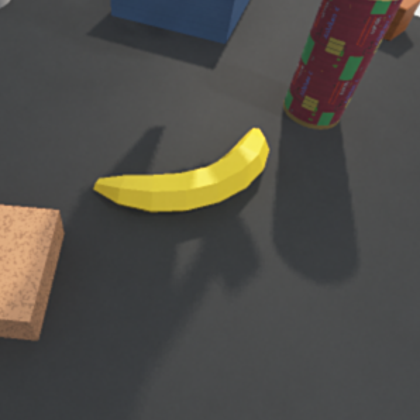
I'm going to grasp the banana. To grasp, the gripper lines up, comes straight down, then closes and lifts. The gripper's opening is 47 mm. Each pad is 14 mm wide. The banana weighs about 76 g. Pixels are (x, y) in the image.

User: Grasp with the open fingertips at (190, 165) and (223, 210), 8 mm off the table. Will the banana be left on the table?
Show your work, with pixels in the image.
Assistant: Way in: clear.
The fingers overlap it by 18 mm from their tips.
Width at the pads: 31 mm
Once gripped, the pads press on it head-on.
Weight: about 76 g
Center of mass: (201, 177), 9 mm horizontally from the middle of where it's gripped
The pads can hold that.
Answer: No
